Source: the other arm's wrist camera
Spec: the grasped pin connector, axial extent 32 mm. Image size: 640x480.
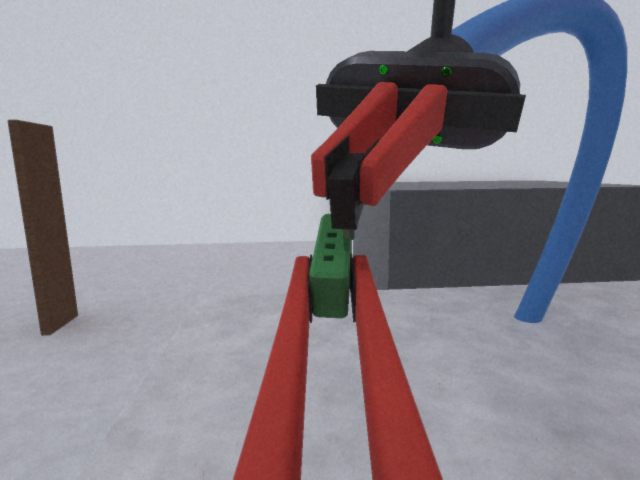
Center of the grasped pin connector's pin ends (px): (351, 238)
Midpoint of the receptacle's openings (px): (330, 245)
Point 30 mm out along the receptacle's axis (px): (328, 176)
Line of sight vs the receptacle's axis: 55 degrees
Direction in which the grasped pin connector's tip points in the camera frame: [0.09, 0.84, 0.53]

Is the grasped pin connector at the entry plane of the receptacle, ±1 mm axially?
Yes
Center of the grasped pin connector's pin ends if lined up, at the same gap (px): (330, 244)
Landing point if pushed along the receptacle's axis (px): (351, 238)

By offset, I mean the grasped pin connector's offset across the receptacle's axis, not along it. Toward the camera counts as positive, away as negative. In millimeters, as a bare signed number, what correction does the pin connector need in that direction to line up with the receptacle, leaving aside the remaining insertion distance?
4

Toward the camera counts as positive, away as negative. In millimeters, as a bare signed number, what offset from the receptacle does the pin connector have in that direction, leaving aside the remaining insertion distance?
-4

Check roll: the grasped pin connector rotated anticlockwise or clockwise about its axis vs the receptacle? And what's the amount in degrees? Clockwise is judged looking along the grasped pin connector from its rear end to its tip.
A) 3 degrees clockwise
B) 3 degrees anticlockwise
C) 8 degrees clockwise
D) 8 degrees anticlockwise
C

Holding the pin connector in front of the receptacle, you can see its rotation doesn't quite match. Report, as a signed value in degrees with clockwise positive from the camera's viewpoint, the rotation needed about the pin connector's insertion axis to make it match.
-8 degrees

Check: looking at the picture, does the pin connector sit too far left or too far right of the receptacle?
Too far right

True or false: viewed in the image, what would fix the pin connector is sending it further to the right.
False

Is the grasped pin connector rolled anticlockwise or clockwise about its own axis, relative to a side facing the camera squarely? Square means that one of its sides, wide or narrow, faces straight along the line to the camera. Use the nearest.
Clockwise

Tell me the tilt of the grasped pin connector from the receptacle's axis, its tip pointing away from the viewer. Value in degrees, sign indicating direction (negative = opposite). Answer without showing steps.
-2

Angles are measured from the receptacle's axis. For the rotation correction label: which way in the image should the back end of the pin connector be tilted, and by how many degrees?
Right, 3°

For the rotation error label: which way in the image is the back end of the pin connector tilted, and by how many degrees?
Left, 3°

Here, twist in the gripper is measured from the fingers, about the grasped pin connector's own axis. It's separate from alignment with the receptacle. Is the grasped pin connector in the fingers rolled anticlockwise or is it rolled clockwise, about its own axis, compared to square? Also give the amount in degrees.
Anticlockwise, 10 degrees
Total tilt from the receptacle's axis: 3 degrees
